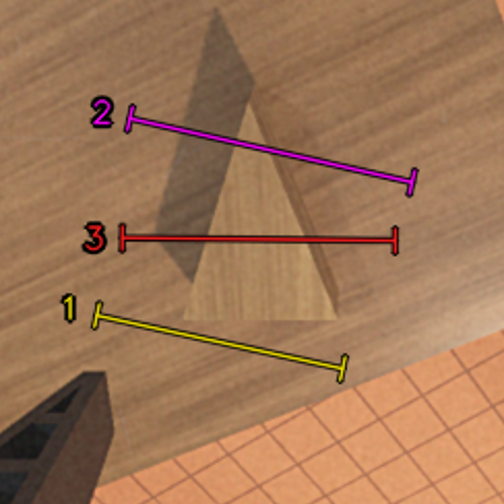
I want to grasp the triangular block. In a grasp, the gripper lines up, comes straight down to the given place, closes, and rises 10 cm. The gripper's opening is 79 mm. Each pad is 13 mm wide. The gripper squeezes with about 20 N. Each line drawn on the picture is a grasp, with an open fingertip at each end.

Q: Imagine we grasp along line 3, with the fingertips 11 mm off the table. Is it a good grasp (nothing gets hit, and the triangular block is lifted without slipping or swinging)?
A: Yes
